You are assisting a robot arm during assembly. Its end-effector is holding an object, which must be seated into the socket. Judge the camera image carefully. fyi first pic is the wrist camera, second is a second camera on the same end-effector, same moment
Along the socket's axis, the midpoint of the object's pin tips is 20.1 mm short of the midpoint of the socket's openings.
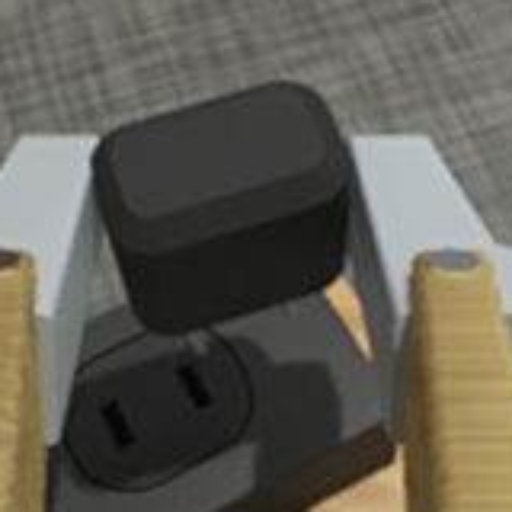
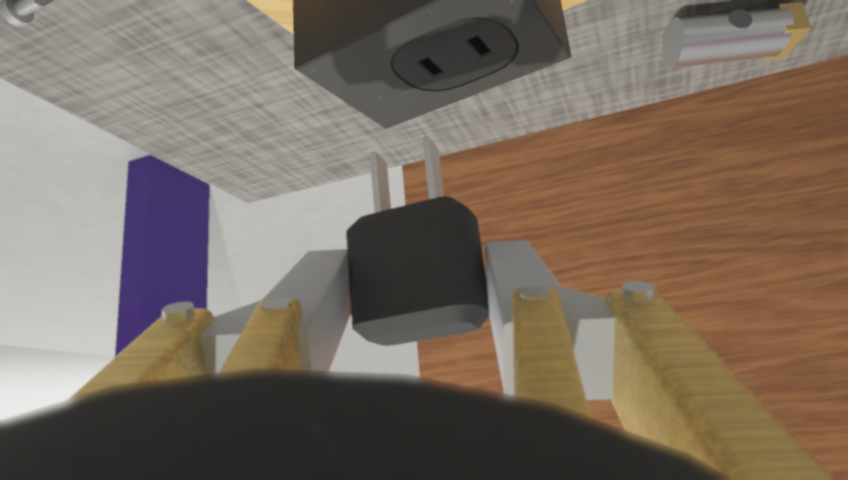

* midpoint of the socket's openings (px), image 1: [155, 404]
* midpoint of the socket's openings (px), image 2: [454, 57]
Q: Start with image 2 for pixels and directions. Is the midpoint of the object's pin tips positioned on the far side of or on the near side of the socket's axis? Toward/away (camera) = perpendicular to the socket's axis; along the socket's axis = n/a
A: far side
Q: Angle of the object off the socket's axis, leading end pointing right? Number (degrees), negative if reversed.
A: -1
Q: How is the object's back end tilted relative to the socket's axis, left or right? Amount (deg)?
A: 1 degree right
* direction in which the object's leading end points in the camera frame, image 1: [0.07, 0.52, 0.85]
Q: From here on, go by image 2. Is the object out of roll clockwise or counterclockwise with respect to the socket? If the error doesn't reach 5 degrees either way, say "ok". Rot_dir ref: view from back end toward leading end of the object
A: clockwise
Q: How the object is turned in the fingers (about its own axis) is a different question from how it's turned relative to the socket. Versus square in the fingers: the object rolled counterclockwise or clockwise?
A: counterclockwise
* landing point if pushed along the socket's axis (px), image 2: [397, 72]
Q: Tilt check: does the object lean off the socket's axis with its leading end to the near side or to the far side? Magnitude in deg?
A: 2 degrees to the far side
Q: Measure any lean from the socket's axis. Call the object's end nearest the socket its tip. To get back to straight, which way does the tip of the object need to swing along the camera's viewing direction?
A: Toward the camera
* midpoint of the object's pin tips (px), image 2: [403, 149]
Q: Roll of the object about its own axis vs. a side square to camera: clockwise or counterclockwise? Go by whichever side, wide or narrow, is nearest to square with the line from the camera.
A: counterclockwise
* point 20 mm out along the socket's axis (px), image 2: [463, 135]
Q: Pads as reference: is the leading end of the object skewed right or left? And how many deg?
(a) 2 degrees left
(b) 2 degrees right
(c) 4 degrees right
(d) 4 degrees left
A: d
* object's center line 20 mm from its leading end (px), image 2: [412, 232]
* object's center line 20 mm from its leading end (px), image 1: [230, 249]
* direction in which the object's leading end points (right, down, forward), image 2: [-0.10, -0.94, 0.34]
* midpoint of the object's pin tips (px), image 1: [240, 320]
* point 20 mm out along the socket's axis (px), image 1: [140, 345]
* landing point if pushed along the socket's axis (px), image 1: [246, 381]
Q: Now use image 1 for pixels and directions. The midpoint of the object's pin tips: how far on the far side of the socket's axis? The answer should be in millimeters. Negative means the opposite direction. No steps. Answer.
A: 0.9
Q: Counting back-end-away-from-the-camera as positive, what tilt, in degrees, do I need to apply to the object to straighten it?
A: 2 degrees
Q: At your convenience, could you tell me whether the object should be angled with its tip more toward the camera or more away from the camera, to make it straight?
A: Toward
